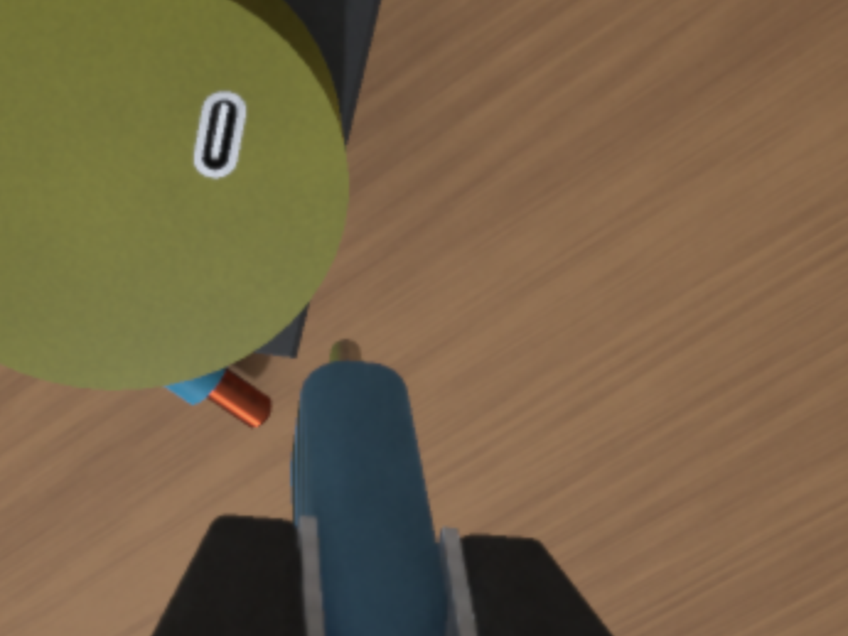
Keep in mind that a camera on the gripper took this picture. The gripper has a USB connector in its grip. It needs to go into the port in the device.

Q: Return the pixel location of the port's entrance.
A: [219, 135]

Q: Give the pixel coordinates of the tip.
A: [340, 378]

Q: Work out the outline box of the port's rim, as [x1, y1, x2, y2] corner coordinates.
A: [202, 99, 237, 169]

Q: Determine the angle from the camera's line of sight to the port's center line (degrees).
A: 26.4

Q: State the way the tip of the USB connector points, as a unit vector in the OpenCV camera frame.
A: [0.01, -0.47, 0.88]

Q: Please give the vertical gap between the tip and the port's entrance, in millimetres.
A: 44

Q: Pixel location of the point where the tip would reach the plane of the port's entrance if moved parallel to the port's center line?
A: [313, 142]

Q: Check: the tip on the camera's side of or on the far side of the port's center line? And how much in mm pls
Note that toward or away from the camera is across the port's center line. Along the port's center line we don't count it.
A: 2 mm to the far side

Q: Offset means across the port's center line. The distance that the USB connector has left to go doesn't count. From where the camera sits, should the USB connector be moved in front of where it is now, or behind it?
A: in front

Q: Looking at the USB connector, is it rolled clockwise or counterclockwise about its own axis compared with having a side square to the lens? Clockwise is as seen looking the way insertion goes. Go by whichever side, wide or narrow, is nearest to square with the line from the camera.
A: clockwise
